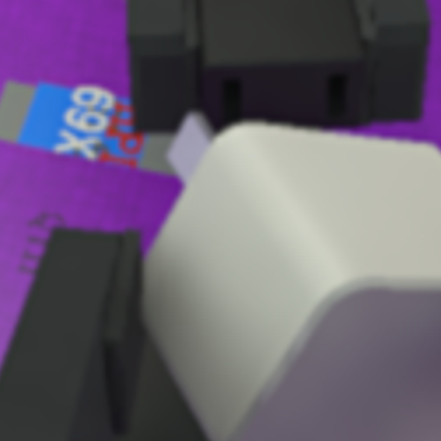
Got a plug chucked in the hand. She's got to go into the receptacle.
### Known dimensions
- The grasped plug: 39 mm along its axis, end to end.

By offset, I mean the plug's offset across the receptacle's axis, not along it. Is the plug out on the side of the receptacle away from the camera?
No
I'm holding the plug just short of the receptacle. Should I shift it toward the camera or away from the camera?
I should shift it away from the camera.
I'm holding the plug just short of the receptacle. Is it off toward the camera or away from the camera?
It's off toward the camera.
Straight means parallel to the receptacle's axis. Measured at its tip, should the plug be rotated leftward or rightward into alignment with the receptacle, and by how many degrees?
Rightward, 20°
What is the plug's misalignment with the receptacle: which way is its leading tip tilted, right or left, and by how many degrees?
Left, 20 degrees
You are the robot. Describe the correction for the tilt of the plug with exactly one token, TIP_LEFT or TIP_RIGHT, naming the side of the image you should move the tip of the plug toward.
TIP_RIGHT
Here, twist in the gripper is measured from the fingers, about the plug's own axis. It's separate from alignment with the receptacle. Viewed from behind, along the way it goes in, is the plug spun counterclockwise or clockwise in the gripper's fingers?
clockwise
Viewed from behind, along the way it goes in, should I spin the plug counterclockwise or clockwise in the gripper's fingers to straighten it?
counterclockwise
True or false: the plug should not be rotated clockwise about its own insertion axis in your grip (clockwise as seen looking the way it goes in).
True
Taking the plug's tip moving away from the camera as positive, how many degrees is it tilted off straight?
-3°
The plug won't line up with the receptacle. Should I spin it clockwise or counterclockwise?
Spin it 29° counterclockwise.
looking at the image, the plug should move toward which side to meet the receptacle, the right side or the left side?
the right side
